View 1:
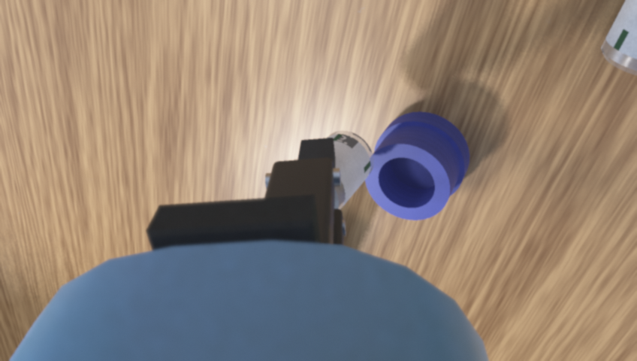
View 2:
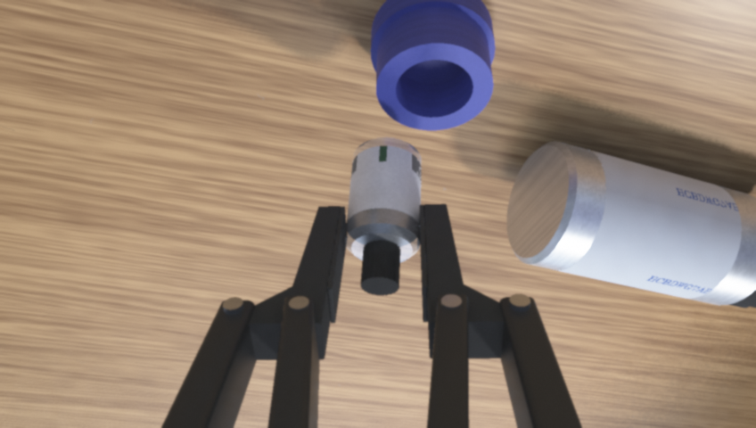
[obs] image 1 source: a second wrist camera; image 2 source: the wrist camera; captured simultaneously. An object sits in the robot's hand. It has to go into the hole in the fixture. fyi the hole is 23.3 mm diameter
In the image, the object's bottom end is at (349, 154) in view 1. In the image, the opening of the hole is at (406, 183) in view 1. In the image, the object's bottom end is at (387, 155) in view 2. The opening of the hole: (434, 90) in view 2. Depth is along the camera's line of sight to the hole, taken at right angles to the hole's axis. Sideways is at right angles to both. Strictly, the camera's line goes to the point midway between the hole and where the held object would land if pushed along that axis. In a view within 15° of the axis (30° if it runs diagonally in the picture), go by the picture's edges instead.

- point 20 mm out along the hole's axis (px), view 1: (389, 210)
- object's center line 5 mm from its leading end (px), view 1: (344, 160)
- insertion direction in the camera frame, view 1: [0.42, -0.50, 0.76]
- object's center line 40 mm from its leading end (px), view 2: (381, 264)
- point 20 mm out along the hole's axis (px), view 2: (436, 139)
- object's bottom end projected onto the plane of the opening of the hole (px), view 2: (387, 136)
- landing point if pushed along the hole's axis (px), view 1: (357, 144)
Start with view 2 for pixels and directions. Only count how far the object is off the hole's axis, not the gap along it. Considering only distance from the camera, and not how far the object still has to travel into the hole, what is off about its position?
It is too far from the camera
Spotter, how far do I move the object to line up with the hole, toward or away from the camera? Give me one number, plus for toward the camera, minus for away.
+20 mm
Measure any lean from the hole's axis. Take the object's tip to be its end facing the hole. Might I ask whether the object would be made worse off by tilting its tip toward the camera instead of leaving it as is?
Yes
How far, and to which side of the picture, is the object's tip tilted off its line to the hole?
2° to the right
